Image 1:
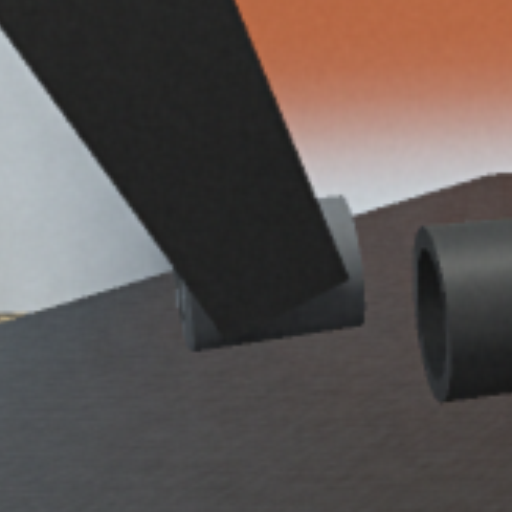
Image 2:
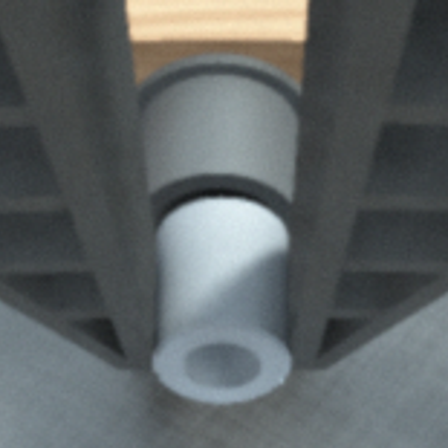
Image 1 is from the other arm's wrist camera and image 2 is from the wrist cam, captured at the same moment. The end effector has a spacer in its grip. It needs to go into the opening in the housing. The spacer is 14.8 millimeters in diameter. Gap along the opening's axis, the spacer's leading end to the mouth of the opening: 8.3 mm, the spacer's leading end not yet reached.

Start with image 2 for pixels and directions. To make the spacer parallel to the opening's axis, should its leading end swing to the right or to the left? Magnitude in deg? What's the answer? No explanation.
0°

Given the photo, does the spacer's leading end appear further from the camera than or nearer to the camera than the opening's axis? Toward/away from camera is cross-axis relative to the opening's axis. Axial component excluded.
nearer

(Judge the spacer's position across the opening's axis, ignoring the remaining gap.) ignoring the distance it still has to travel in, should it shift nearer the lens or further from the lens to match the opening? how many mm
further from the lens, 7 mm

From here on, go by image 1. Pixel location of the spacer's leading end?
[351, 260]

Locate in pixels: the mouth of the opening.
[430, 314]

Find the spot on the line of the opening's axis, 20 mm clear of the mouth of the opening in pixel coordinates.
[243, 336]

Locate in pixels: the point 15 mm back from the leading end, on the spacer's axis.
[206, 280]

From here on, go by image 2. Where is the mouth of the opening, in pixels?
[217, 232]

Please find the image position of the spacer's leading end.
[222, 241]

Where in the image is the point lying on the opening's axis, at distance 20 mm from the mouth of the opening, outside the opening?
[215, 360]

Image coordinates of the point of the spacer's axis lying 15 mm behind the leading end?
[221, 346]

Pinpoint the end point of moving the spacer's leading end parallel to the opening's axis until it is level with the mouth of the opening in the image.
[223, 190]

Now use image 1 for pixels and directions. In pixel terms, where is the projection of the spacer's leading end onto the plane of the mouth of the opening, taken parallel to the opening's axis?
[427, 253]
